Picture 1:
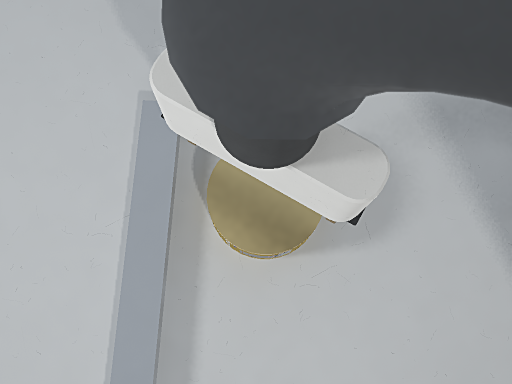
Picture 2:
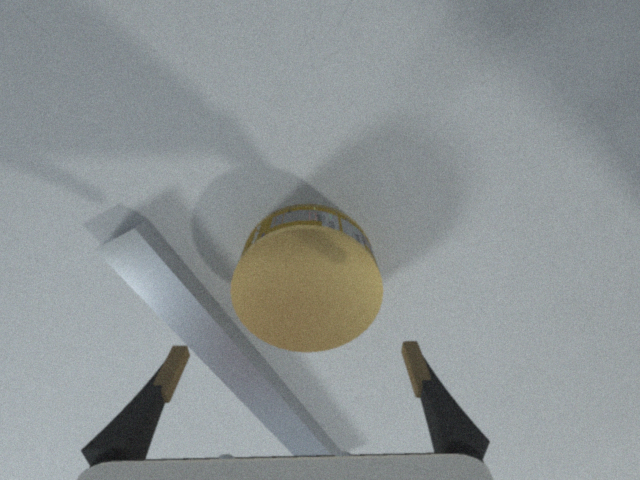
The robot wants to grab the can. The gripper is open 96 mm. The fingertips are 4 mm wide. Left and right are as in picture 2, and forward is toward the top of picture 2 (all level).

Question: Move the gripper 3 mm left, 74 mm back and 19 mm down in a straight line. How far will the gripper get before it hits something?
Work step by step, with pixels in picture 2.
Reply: Path of the gripper's tip: (295, 348) to (297, 413)
Height above the table: 73 mm to 54 mm
Nothing is in the way.
Answer: All the way
